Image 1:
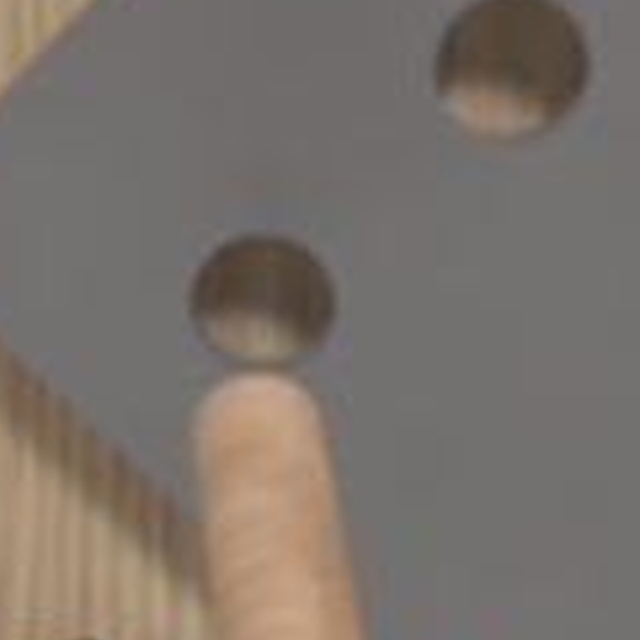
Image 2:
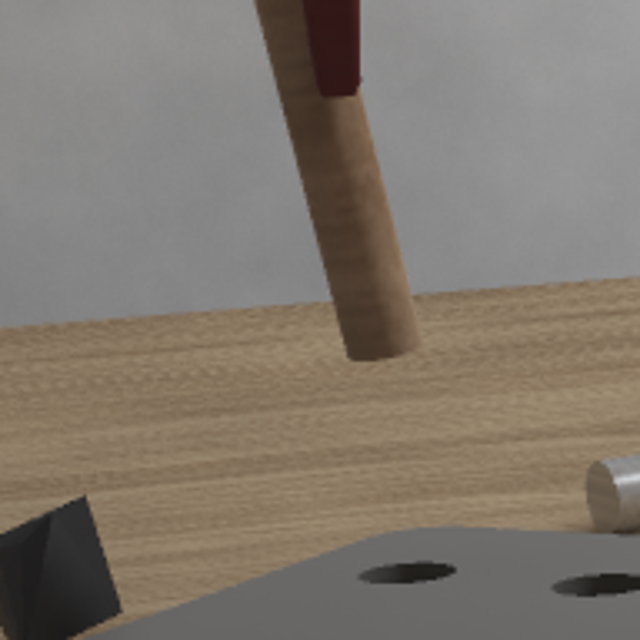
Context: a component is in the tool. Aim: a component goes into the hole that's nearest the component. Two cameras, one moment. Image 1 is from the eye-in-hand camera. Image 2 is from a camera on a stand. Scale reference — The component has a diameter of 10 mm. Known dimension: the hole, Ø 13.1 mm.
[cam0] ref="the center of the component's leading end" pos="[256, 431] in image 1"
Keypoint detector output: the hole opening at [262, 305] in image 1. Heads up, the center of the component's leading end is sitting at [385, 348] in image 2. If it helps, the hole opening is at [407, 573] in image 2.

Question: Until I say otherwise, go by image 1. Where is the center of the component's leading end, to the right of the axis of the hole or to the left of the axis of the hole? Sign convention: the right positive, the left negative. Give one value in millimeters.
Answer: 0.2
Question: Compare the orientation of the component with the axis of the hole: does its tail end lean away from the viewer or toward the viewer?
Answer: Away
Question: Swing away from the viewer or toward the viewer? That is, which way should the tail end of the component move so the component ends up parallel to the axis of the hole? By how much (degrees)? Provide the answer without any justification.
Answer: Toward, 9°
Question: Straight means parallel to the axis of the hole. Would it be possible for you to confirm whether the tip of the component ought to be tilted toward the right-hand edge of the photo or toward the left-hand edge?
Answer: It ought to be tilted toward the right-hand edge.
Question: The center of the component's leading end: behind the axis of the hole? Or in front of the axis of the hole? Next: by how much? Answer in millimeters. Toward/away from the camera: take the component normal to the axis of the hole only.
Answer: In front, 0.1 mm
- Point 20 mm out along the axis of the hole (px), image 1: [257, 386]
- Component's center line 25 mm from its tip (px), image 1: [285, 619]
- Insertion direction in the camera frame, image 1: [0.03, -0.46, 0.89]
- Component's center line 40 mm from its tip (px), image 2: [307, 42]
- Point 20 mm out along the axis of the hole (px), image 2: [392, 424]
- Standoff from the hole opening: 30.0 mm
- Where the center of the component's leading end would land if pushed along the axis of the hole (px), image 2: [408, 573]
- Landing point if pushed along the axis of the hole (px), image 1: [264, 304]
